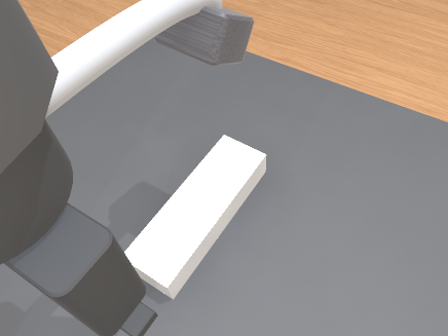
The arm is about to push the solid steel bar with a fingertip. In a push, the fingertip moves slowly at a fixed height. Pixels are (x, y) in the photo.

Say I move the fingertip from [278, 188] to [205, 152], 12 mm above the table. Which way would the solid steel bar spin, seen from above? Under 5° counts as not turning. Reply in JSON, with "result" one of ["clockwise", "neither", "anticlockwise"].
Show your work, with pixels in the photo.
In the photo, it goes mostly left.
The center of mass is at [200, 209].
The push's line passes above the center of mass.
Pushing left, above the center of mass, turns it counterclockwise.
Answer: {"result": "anticlockwise"}
